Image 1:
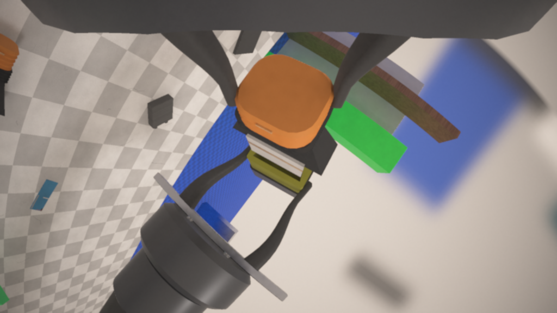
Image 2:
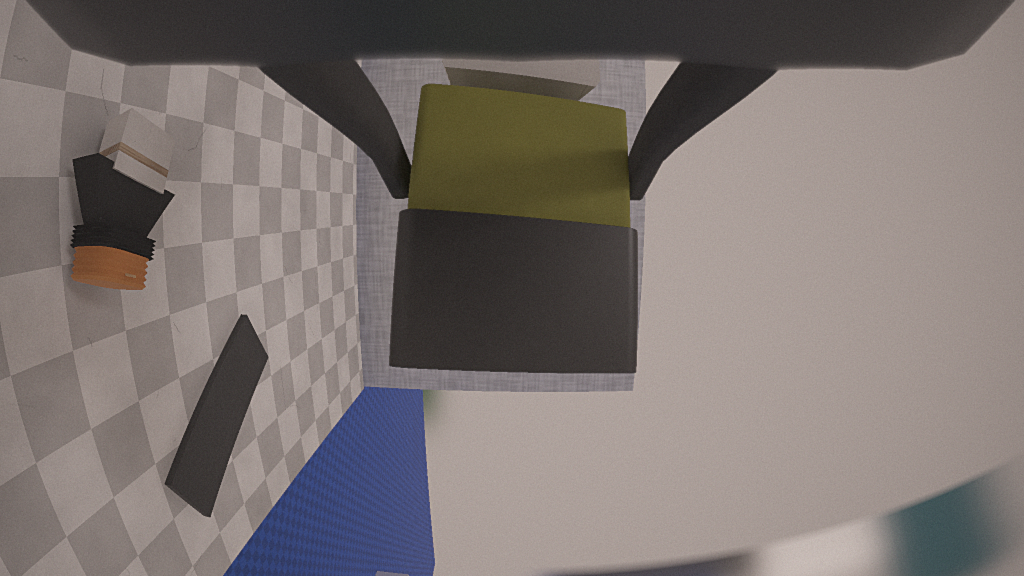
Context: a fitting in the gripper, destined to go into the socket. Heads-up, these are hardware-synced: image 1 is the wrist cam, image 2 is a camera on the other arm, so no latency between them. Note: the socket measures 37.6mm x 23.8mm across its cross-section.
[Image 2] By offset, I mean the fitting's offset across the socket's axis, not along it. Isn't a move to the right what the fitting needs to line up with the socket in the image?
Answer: Yes

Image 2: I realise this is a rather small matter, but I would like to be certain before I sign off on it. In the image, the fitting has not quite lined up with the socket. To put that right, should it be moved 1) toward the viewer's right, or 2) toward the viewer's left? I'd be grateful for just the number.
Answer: 1

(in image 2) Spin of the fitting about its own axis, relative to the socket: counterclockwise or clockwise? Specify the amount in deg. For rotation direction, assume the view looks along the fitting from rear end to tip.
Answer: 0°
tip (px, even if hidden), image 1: (284, 149)
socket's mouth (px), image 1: (284, 154)
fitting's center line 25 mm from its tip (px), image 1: (284, 136)
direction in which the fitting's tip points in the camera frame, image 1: [0.02, 0.26, 0.96]
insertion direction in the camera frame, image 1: [0.02, 0.26, 0.96]
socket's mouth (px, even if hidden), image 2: (515, 126)
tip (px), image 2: (513, 98)
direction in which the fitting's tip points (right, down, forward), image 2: [-0.03, 0.99, -0.12]
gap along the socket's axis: 8 mm
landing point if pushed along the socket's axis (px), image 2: (512, 127)
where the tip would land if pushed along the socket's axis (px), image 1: (284, 152)
